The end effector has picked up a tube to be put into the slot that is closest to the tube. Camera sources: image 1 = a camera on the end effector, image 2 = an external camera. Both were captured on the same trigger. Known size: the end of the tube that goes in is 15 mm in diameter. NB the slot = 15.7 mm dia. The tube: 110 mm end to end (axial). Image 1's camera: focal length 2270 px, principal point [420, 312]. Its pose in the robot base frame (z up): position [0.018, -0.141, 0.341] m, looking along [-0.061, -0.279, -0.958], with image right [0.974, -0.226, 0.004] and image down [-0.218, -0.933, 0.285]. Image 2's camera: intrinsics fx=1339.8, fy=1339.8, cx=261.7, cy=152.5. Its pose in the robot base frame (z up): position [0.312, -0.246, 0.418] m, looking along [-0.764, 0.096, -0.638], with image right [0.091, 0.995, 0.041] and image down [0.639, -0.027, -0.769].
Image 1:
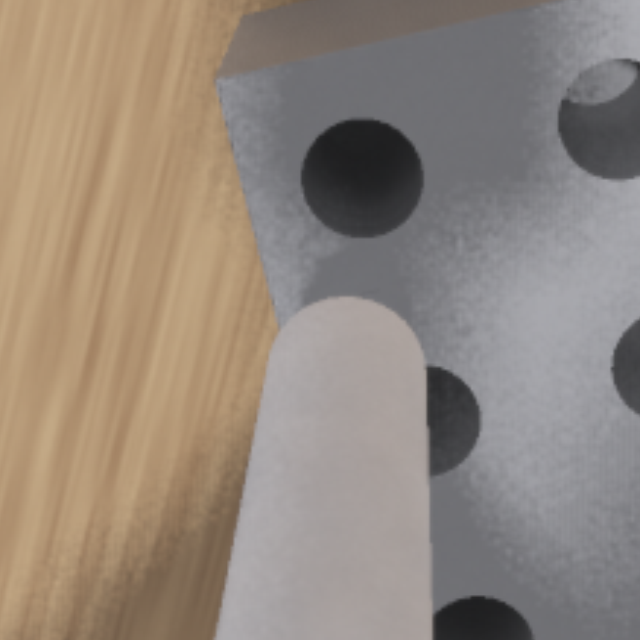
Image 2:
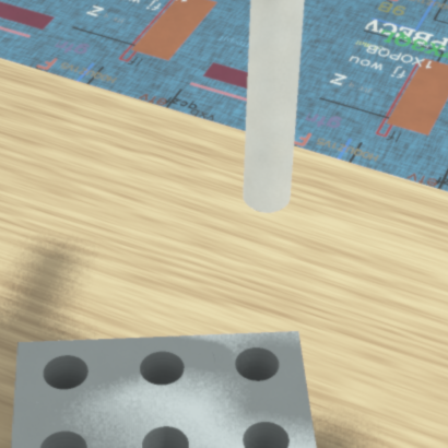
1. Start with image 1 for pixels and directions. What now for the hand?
It's lined up and straight, so slide it straight in.
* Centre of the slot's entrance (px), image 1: [362, 178]
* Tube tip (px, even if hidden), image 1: [346, 369]
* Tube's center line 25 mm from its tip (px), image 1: [339, 462]
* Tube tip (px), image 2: [266, 198]
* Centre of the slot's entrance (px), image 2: [257, 364]
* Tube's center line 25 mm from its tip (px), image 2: [269, 137]
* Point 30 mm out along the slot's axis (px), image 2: [260, 305]
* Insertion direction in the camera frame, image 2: [-0.04, 0.77, 0.64]
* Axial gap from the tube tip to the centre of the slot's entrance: 79 mm
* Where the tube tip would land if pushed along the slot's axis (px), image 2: [256, 364]
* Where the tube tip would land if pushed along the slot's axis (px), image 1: [363, 179]
